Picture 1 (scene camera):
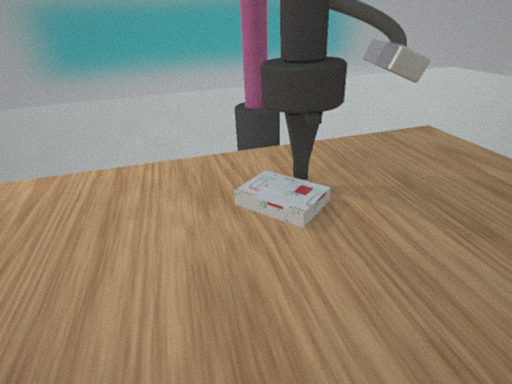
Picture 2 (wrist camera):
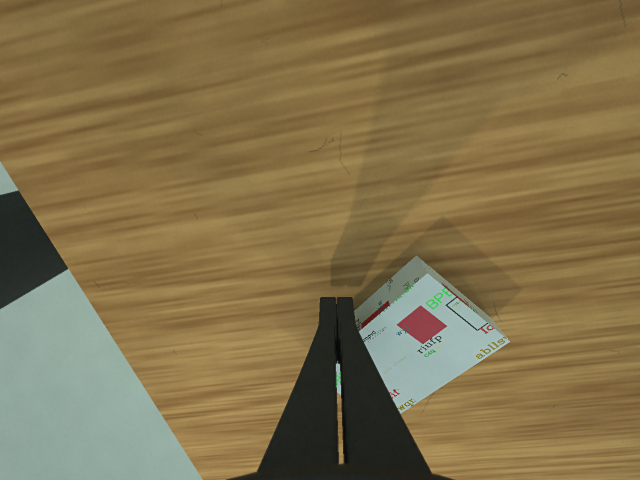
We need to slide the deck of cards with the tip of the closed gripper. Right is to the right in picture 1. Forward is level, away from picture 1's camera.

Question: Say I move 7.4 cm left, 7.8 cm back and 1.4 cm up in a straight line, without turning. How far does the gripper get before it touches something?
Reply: About 0.4 cm
